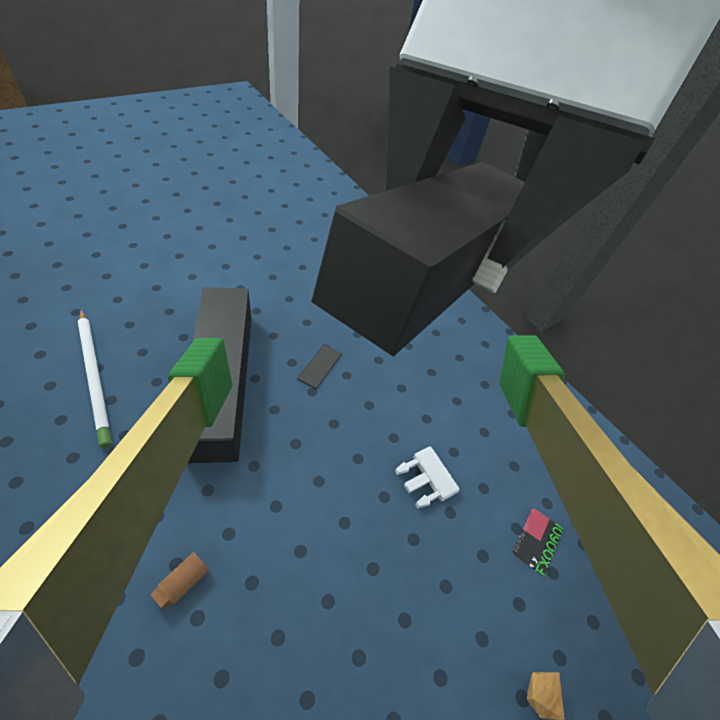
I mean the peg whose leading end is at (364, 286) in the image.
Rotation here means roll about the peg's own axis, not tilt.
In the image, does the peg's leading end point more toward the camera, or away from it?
toward
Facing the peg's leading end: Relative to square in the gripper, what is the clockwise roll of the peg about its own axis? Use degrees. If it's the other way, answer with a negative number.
+6
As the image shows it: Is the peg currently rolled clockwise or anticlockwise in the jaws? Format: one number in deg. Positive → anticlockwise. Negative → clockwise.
-6
